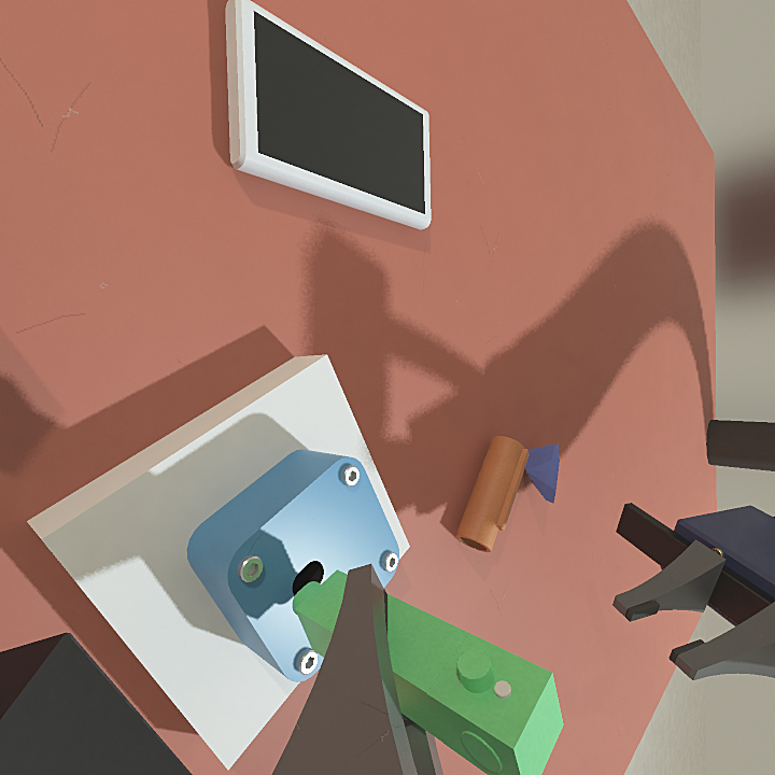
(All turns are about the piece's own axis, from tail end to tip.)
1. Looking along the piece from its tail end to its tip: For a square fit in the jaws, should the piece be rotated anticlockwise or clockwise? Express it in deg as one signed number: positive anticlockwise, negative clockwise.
5
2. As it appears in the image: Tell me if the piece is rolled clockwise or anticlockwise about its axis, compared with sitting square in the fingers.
clockwise
